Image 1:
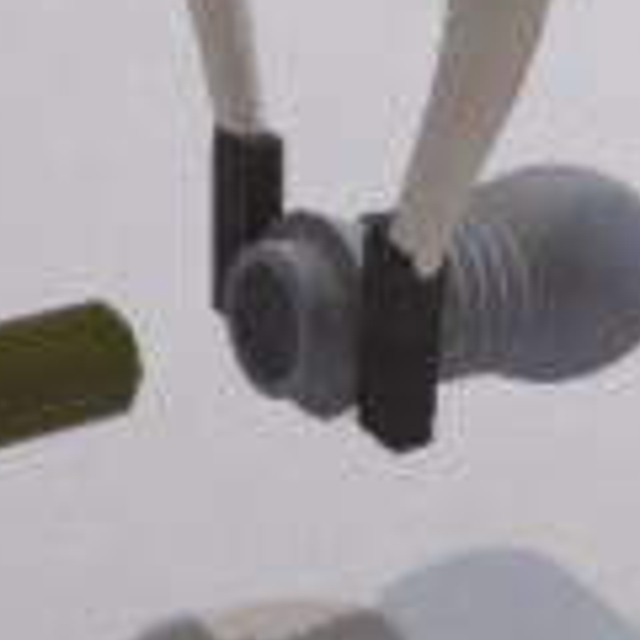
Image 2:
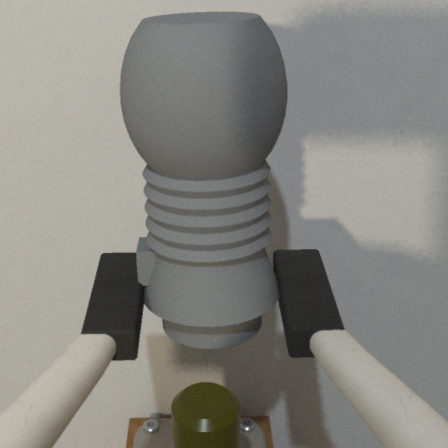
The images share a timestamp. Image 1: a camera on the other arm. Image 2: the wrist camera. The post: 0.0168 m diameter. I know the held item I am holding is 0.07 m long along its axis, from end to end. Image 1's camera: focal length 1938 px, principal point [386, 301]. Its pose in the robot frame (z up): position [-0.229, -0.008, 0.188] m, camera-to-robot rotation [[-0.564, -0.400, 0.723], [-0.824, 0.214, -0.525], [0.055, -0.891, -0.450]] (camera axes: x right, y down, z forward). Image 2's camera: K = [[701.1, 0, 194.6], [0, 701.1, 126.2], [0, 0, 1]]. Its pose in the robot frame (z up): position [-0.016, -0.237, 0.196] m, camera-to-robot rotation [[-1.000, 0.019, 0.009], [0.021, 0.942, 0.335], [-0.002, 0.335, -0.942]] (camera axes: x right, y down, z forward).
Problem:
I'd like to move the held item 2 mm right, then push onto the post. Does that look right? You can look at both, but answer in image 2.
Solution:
No. That move goes the wrong way. Tilt the held item's tail end 5.2 degrees towards the camera, pivoting on its leading end. Move the held item 2 mm left. Then push it straight on.

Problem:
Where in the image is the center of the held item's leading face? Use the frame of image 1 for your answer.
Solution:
[264, 323]

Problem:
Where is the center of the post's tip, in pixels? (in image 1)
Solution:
[121, 353]

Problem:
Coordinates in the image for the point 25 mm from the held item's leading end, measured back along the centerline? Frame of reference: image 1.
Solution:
[403, 299]

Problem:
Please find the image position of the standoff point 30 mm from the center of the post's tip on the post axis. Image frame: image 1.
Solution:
[303, 307]

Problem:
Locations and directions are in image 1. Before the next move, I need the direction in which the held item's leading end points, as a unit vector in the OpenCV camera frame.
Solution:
[-0.80, 0.14, -0.58]

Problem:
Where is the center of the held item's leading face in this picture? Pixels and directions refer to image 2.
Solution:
[212, 322]

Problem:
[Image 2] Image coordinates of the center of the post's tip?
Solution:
[205, 399]

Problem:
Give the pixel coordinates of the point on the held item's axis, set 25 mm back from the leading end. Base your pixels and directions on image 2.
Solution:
[208, 221]

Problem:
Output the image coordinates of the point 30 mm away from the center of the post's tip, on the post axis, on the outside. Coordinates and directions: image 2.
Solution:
[203, 292]

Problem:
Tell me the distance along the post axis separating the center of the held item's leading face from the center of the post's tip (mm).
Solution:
22

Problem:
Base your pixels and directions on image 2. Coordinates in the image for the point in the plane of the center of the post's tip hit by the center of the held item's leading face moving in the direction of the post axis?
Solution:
[213, 400]

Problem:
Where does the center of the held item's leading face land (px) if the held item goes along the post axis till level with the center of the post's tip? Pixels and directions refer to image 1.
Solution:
[127, 358]

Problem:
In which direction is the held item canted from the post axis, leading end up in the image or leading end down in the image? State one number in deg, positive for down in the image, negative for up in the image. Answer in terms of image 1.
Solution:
-3.8

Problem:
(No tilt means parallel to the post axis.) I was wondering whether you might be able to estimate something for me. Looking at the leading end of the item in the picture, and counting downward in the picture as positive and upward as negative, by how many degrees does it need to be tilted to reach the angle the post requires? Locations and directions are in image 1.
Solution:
+3.8°
